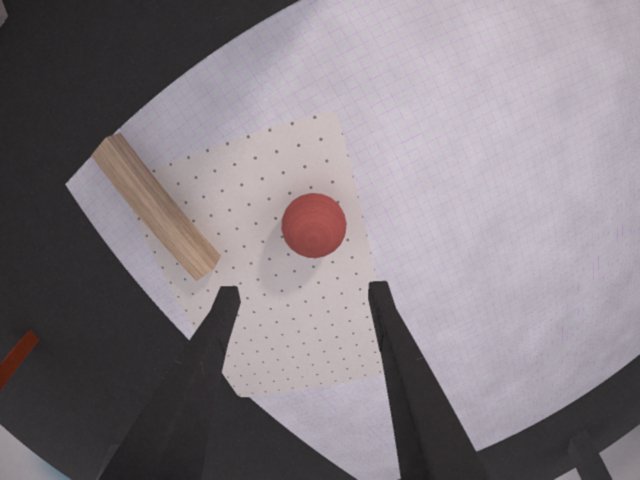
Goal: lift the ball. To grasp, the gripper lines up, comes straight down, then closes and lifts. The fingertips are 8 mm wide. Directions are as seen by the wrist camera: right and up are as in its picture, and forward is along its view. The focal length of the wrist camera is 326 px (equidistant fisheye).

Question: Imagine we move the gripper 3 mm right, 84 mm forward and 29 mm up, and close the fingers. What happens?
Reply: It slips out of the fingers as they lift.

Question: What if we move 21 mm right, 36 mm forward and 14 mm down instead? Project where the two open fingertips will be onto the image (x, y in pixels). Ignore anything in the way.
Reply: [289, 308] and [392, 304]

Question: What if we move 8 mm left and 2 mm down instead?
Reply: [225, 298] and [352, 295]

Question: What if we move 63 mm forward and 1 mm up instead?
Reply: [262, 277] and [354, 274]

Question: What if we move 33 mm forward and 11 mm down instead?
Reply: [253, 303] and [359, 299]
